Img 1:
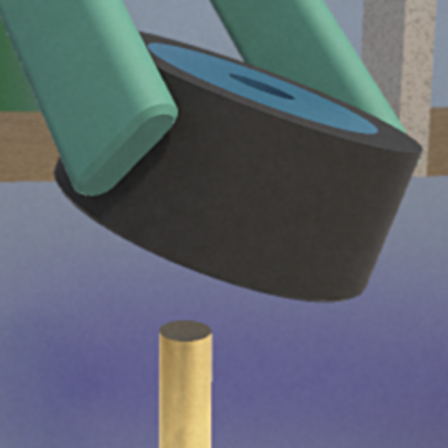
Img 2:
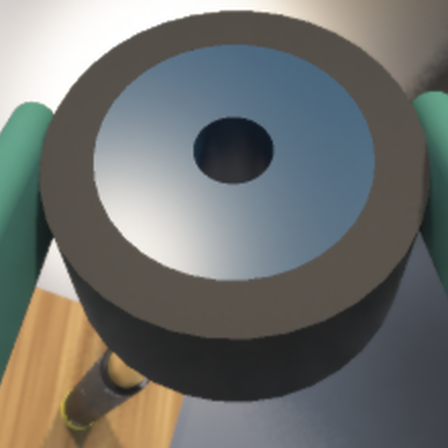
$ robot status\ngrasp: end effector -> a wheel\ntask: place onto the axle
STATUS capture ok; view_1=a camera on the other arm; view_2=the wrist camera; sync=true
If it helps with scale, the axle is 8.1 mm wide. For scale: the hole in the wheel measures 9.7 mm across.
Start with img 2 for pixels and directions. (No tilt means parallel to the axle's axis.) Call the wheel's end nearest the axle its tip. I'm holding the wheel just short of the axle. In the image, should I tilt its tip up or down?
Up
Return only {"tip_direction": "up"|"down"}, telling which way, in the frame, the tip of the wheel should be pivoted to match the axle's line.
{"tip_direction": "up"}
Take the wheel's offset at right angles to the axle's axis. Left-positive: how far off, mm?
-4.1 mm
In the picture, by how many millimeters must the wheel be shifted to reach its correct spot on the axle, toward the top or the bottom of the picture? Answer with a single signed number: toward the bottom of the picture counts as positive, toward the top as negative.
+8.9 mm
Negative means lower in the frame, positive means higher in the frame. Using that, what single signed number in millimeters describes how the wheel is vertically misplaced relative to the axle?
+8.9 mm
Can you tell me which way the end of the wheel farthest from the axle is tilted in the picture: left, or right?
Left
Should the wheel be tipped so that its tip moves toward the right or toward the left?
Its tip should move toward the left.
